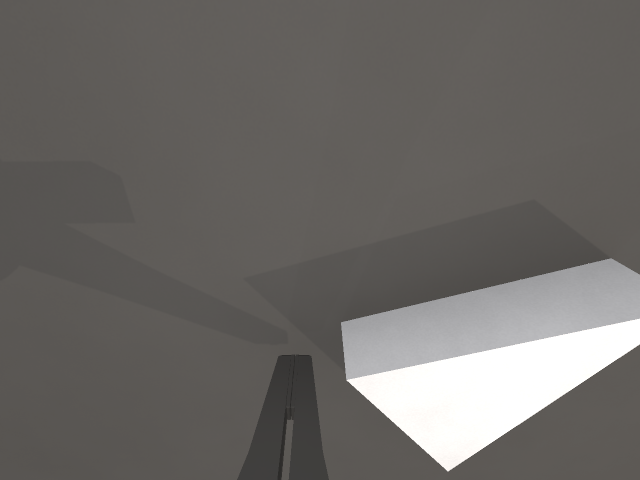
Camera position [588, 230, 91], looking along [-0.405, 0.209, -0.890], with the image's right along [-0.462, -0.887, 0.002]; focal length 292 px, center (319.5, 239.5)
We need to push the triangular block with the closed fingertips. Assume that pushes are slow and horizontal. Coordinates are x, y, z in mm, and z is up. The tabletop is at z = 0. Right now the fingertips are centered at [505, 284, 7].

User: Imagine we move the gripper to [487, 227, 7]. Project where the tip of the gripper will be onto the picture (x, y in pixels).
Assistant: [443, 340]

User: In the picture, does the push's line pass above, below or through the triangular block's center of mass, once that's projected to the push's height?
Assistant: Above it

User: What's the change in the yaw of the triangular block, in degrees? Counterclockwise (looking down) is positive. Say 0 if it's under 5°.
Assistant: -22
